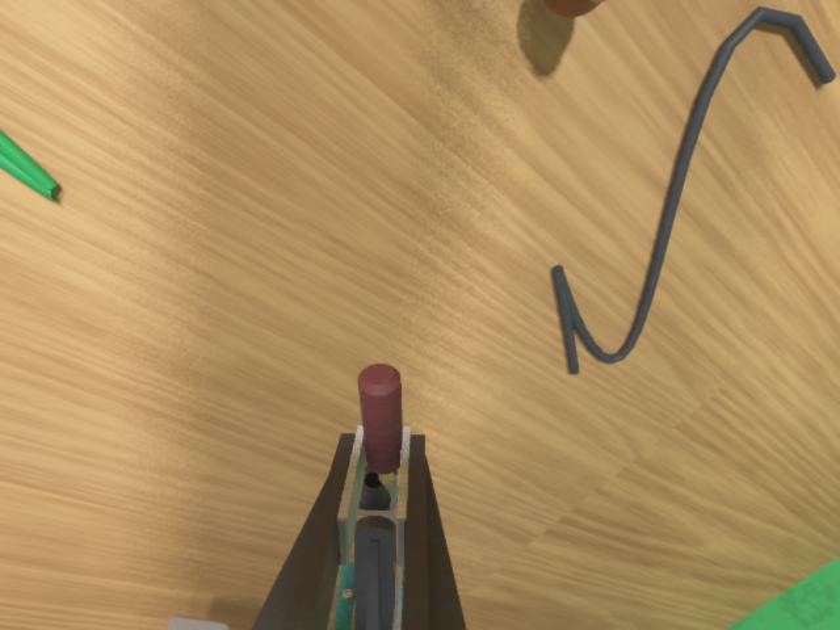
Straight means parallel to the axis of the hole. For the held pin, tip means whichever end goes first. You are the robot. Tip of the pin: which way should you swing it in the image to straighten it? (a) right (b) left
b

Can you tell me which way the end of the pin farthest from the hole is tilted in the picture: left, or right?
Left

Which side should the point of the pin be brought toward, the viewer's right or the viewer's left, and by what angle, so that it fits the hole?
The viewer's left, 3°

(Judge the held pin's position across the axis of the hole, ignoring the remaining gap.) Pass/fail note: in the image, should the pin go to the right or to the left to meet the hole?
To the left

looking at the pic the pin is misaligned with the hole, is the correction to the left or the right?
to the left

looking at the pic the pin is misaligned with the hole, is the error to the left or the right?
to the right

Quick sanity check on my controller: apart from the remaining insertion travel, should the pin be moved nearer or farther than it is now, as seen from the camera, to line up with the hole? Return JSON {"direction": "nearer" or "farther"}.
{"direction": "farther"}

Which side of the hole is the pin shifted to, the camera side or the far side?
The camera side, 4.4 mm.

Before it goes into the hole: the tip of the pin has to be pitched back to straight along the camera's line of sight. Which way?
Toward the lens

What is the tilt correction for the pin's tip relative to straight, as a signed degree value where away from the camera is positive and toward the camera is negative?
-2°

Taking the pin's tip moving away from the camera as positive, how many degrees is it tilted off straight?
2°
